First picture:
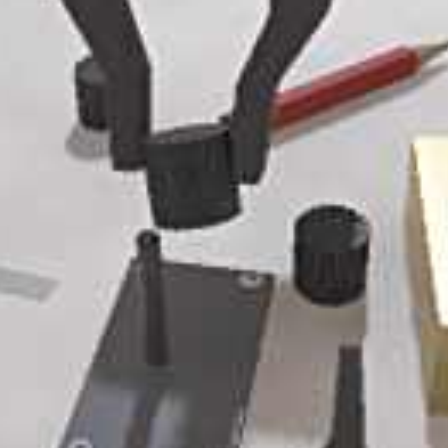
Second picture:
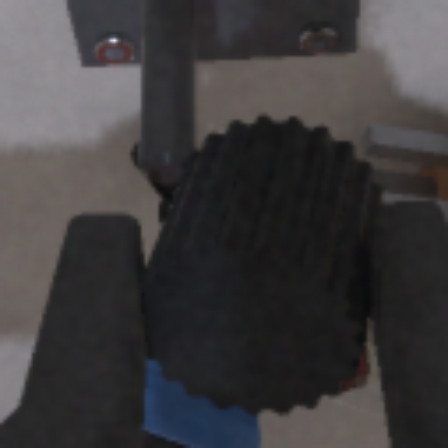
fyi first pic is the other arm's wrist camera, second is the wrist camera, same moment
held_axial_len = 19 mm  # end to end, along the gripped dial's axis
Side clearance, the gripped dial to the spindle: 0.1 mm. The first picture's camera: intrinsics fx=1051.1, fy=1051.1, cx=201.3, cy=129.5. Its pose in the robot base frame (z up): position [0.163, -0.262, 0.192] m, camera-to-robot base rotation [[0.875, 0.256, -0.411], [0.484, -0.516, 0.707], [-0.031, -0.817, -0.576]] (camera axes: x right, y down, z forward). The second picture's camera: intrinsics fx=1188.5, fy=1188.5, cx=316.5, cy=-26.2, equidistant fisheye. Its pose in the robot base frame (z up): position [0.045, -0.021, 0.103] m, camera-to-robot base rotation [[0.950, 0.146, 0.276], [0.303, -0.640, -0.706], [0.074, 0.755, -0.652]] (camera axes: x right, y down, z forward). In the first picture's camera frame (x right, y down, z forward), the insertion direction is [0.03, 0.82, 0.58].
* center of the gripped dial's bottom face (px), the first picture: [197, 217]
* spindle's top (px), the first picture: [147, 234]
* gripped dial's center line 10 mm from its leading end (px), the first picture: [190, 172]
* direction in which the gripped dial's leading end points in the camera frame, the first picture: [0.15, 0.97, 0.18]
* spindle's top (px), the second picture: [168, 175]
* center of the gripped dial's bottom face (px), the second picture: [282, 200]
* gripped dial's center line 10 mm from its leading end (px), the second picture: [263, 269]
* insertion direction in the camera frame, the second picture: [-0.07, -0.75, 0.65]
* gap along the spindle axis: 4.7 mm
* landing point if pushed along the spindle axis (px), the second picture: [279, 158]
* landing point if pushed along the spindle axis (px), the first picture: [198, 234]

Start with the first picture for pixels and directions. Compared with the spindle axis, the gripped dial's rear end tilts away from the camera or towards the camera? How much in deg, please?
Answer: 25° away

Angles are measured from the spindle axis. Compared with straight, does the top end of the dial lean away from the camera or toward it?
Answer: away

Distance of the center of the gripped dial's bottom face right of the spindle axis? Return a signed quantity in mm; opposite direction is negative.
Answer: 11.0

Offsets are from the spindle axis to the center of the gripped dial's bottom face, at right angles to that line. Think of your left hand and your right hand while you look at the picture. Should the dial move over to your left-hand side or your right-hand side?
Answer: It should move over to the left-hand side.

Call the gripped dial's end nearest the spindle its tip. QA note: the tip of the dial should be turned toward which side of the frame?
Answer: Left

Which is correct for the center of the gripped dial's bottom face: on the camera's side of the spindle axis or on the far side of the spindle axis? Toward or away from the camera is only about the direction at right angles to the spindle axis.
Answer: camera's side

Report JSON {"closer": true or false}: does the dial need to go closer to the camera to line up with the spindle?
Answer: {"closer": false}

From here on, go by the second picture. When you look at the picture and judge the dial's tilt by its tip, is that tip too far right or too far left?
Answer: The tip is too far right.

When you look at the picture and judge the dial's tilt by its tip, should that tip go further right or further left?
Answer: The tip should go further left.
